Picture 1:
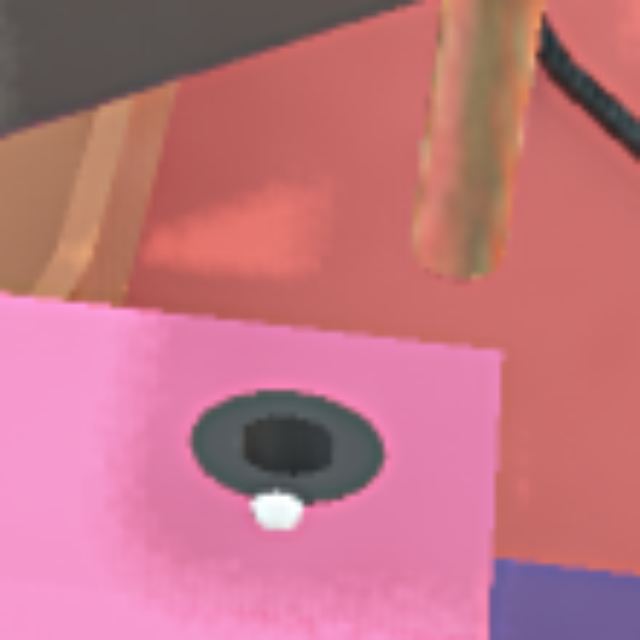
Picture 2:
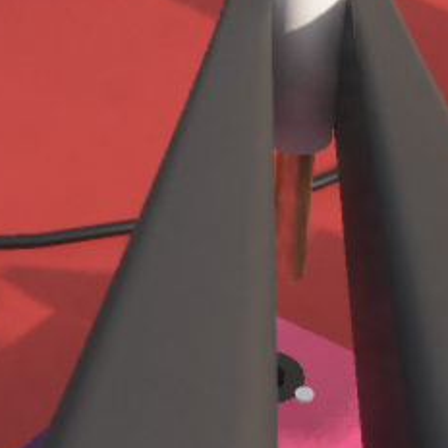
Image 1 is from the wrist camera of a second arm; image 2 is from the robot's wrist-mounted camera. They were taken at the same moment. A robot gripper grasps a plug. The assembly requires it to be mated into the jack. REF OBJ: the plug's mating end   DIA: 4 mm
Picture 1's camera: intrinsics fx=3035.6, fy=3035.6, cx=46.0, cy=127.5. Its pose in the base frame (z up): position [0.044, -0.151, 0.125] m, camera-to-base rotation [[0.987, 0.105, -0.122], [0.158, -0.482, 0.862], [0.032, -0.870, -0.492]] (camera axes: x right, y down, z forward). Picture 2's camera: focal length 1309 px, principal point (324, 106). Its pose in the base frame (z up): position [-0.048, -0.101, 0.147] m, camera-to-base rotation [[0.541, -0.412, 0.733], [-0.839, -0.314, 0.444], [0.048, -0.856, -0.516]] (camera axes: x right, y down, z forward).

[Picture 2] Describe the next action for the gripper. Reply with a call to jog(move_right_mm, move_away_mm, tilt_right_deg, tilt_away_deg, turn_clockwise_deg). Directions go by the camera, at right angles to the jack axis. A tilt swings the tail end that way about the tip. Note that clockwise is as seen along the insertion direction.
jog(-1.7, -6.4, -2, 0, 0)
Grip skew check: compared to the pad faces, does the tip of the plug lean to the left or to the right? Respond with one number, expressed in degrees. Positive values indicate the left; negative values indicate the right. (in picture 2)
0
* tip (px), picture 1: (455, 263)
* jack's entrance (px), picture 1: (287, 446)
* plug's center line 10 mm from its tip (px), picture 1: (484, 57)
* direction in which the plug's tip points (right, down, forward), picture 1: [-0.05, 0.85, 0.52]
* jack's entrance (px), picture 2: (265, 377)
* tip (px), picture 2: (285, 275)
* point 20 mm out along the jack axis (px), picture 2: (270, 227)
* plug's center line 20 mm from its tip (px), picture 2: (298, 118)
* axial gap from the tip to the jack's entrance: 8.9 mm
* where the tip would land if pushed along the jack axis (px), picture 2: (282, 338)
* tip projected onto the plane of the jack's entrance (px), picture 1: (435, 436)
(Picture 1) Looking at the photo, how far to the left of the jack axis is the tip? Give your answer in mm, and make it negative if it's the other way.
-6.3
